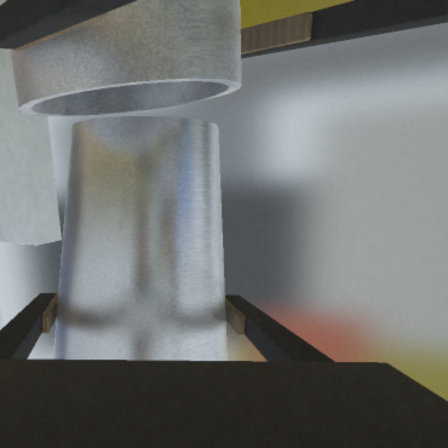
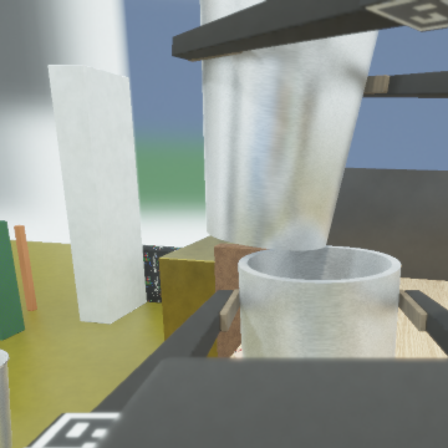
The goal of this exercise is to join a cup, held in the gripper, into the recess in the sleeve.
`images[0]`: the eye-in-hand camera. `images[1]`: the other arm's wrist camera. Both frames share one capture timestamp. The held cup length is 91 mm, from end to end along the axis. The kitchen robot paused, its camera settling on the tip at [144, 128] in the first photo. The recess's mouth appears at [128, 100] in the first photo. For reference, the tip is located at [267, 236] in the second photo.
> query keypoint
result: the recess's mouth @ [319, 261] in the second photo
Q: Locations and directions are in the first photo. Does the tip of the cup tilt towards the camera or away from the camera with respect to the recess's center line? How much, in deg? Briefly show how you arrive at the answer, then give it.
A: If it were straight, the cup would be seen about 86° from end-on
It's seen about 82° from end-on
Its rear end leans 86 - 82 = 4° towards the camera, so its tip points away from the camera
Final answer: Away, 4 deg

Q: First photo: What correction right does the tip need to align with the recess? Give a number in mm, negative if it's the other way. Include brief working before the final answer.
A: Tip at [144, 128], recess at [128, 100]
Gap along the axis ≈ 6.1 mm
Pushed straight in, it lands at [142, 109]
Its miss has a component of 13.0 px right
Scale that way ≈ 3.16 px/mm
Offset = 13.0 / 3.16 = 4.1 mm
Final answer: -4.1

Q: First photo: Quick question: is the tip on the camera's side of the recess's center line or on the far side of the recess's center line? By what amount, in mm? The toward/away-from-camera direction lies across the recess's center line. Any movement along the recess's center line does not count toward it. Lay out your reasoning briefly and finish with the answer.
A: The first photo: tip at [144, 128], recess at [128, 100]
The second photo: tip at [267, 236], recess at [319, 261]
Let g be the gap along the axis, d the offset away from the first photo's camera, and s the offset to the right in the first photo
s ≈ 4.1 mm
In the first photo it looks 9.4 mm out along the axis: 0.99 g + 0.12 d = 9.4
In the second photo it looks -22.3 mm across the axis (right is positive): -0.66 d - 0.75 s = -22.3
Solving: g = 6.0 mm, d = 29.1 mm
Final answer: Far side, 29.1 mm
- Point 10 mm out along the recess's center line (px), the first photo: [132, 137]
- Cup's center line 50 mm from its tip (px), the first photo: [141, 268]
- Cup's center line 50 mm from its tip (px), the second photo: [280, 111]
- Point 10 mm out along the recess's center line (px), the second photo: [319, 235]
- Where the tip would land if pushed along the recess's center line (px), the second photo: [267, 250]
